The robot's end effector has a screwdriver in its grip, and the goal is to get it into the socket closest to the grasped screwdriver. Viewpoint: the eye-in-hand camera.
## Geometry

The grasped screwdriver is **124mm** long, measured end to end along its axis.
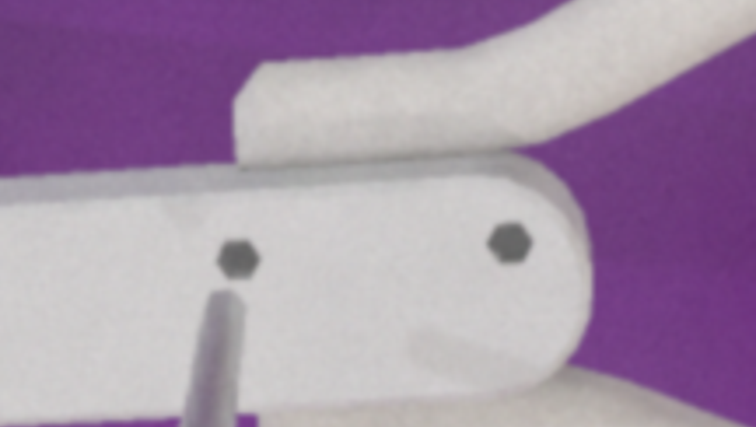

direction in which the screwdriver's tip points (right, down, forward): [0.03, -0.12, 0.99]

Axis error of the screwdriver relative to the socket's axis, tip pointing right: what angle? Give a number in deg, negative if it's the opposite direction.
-5

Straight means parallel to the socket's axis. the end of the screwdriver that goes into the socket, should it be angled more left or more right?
right

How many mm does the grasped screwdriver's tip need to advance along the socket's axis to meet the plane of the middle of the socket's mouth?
Unclear from nearly end-on: about 4 to 27 mm. A side view would settle it.
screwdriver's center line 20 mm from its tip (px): (215, 371)
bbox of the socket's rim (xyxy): [215, 239, 260, 280]

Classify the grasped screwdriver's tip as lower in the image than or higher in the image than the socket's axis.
lower

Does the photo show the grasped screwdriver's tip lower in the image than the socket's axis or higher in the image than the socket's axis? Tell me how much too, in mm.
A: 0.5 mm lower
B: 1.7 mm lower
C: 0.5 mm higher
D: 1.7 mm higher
B
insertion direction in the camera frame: [0.11, -0.11, 0.99]
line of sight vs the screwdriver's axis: 12°

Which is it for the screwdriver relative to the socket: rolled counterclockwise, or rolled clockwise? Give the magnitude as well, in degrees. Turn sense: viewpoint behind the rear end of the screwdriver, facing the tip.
counterclockwise, 5°
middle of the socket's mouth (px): (238, 259)

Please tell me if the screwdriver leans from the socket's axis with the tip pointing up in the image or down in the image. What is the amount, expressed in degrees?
up, 1°
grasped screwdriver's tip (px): (224, 308)
